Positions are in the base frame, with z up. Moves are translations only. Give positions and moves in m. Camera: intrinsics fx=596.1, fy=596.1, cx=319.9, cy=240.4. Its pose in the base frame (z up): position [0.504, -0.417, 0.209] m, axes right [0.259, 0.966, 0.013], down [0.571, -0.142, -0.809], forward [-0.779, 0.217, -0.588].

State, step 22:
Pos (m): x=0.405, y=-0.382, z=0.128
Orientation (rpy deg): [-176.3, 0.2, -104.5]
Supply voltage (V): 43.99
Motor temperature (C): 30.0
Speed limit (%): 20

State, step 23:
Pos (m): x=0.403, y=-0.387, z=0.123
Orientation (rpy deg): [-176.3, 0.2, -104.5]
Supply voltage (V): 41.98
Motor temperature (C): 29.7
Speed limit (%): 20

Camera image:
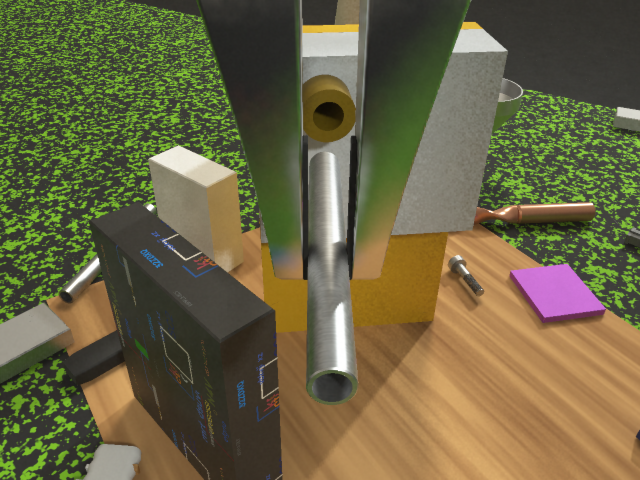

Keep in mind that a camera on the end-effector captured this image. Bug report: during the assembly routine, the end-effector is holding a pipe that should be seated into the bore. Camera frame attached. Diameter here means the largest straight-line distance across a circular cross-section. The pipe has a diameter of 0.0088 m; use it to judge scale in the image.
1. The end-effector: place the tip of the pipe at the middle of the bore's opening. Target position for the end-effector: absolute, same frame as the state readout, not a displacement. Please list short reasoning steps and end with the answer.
Now at x=0.403, y=-0.387, z=0.123
Move by x=-0.023, y=0.008, z=0.004
x: 0.403 - 0.023 = 0.380
y: -0.387 + 0.008 = -0.379
z: 0.123 + 0.004 = 0.127
Answer: x=0.380, y=-0.379, z=0.127
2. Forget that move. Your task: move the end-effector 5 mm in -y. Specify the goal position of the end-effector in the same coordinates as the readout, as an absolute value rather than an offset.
x=0.403, y=-0.392, z=0.123
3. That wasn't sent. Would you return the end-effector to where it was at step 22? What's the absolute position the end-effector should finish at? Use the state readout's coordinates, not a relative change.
x=0.405, y=-0.382, z=0.128
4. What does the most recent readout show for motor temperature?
29.7 C
